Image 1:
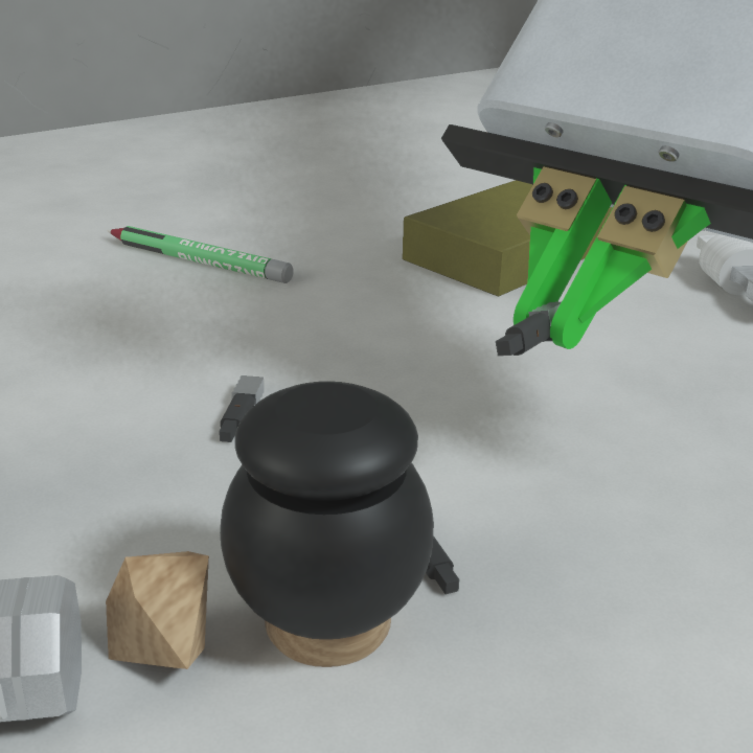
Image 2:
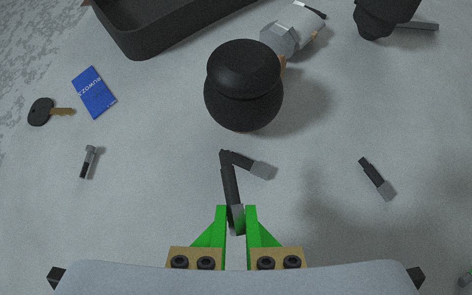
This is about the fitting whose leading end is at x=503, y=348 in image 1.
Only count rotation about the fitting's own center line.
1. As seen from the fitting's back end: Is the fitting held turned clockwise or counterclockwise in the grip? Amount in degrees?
Clockwise, 19°

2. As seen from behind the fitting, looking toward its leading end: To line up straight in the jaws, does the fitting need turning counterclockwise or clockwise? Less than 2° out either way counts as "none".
Counterclockwise
